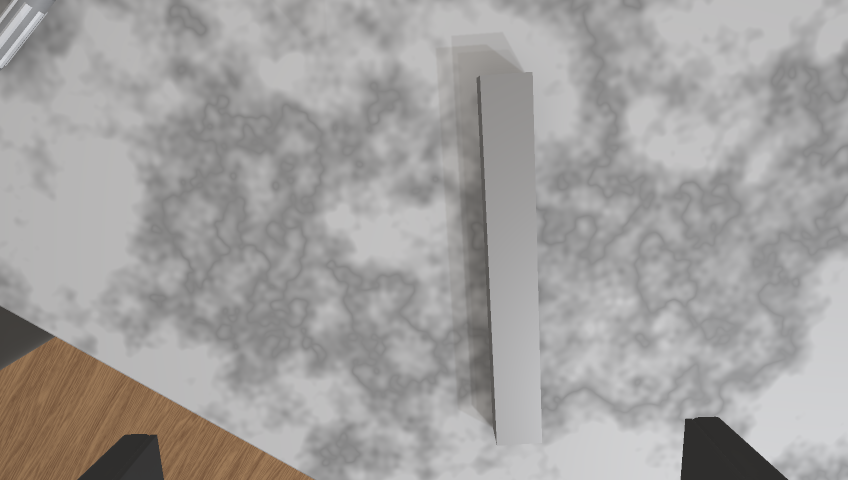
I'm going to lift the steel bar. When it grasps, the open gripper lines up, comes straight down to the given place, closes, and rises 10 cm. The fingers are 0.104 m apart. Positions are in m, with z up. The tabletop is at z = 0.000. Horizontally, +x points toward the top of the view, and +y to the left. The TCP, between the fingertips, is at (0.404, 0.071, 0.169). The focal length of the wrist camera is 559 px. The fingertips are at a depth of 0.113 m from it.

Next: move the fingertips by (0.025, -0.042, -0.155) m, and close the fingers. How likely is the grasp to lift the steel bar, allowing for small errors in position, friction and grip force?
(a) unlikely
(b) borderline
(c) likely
b
